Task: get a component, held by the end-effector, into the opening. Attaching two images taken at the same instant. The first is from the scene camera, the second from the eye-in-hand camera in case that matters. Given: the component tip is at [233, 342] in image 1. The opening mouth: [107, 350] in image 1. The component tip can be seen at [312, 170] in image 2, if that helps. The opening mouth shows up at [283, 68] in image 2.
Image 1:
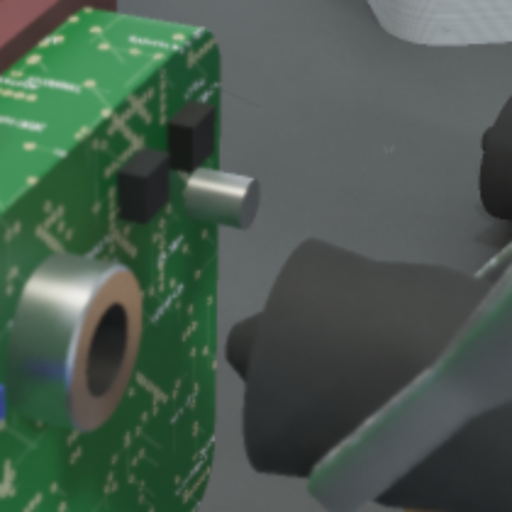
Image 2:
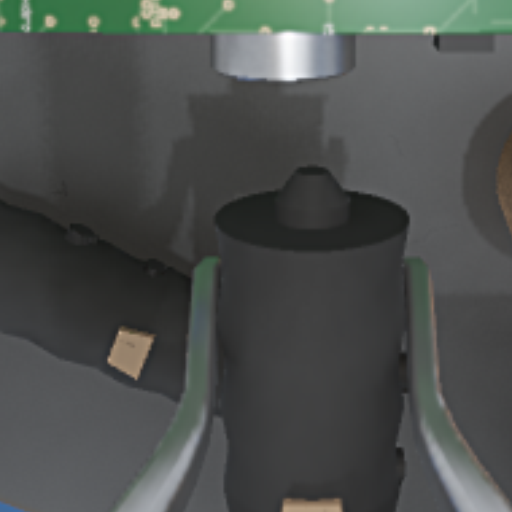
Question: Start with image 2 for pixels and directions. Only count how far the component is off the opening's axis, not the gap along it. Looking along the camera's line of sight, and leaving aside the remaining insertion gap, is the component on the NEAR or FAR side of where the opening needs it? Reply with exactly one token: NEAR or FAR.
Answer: NEAR

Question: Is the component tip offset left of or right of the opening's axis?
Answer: Right

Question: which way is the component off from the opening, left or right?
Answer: right

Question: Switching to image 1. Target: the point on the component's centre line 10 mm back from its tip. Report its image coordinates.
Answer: [336, 367]

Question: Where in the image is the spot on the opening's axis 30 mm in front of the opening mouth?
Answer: [417, 427]

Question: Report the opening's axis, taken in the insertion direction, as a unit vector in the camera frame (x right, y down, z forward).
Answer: [-0.85, -0.20, 0.49]

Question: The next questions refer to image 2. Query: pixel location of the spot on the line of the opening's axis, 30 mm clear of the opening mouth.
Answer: [285, 314]

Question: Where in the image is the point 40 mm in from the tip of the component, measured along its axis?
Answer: [312, 472]

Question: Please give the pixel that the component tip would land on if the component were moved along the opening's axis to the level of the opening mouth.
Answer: [312, 71]

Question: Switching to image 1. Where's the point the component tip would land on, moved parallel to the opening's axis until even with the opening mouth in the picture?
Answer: [121, 315]

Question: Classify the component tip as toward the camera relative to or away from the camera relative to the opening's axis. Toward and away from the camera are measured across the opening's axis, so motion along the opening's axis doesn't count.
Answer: Away

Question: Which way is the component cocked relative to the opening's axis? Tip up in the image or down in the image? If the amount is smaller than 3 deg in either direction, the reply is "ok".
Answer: ok
